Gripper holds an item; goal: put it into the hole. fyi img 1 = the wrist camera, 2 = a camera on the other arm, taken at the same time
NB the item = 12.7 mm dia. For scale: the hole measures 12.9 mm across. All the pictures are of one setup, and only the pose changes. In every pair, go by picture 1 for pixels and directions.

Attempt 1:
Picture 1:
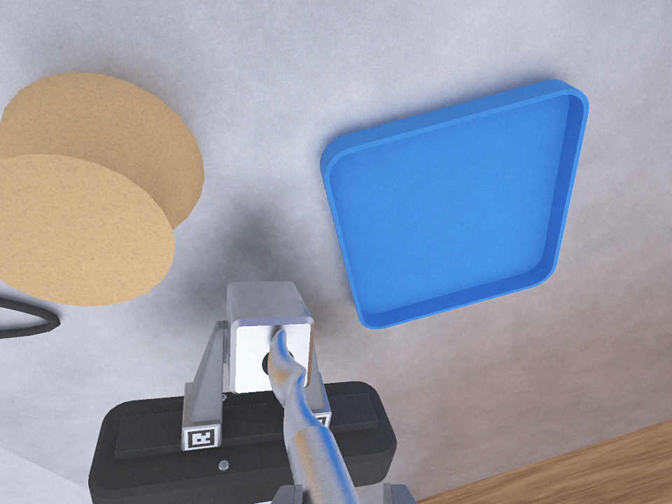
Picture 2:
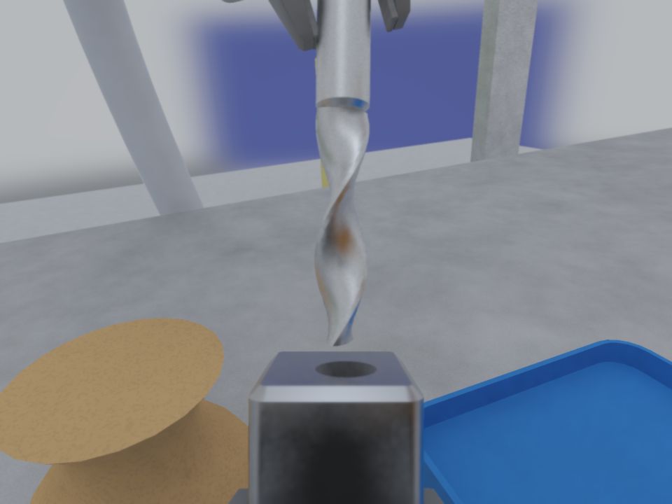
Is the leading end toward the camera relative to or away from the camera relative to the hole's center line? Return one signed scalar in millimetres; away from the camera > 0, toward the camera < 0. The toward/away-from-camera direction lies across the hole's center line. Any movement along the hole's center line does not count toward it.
-10.2
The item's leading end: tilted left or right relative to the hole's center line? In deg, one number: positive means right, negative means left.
0
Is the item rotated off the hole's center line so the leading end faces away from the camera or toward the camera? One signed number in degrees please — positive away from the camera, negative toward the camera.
-1

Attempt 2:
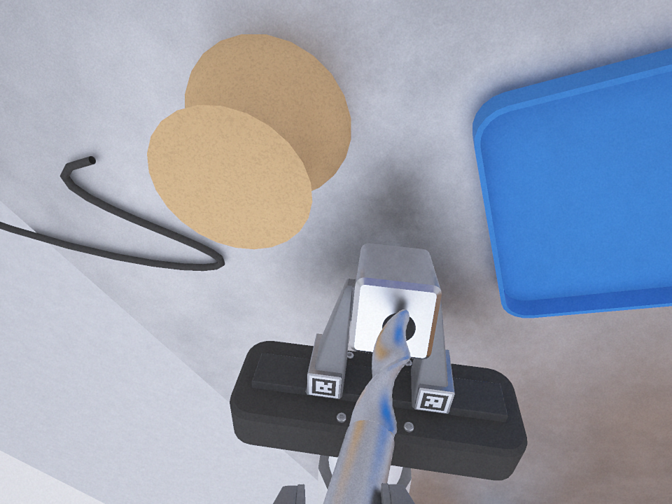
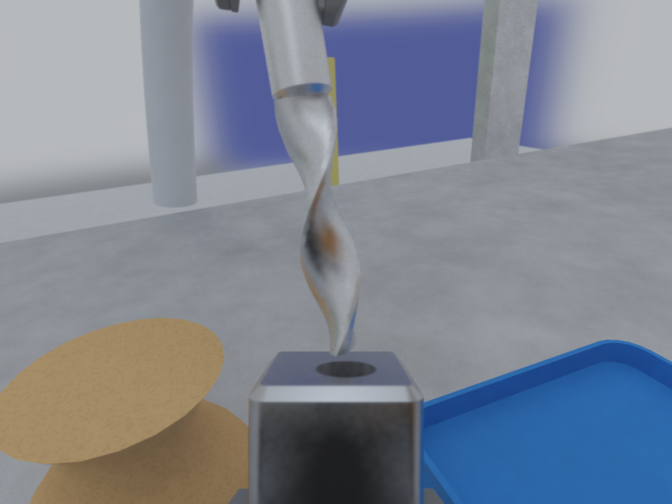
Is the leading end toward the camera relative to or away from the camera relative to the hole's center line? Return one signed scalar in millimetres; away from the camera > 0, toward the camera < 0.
-4.5
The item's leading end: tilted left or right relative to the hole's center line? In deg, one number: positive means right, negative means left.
10
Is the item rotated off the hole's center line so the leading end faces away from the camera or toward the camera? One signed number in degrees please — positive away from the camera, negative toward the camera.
-4
